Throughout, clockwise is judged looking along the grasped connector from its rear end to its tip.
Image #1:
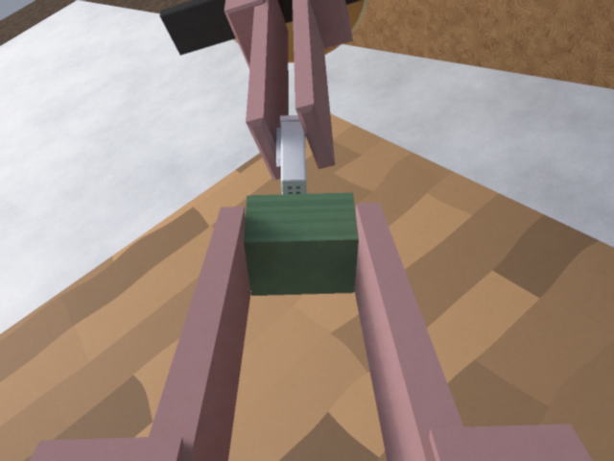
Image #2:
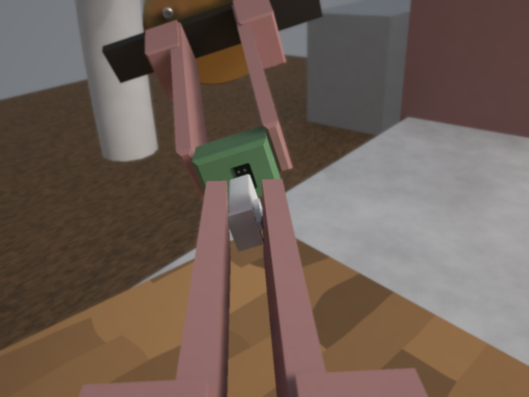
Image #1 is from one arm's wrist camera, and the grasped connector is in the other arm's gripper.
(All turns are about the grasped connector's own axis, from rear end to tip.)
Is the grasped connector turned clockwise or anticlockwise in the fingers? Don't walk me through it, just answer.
Anticlockwise
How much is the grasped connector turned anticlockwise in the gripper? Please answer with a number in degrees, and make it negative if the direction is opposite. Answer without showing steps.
16
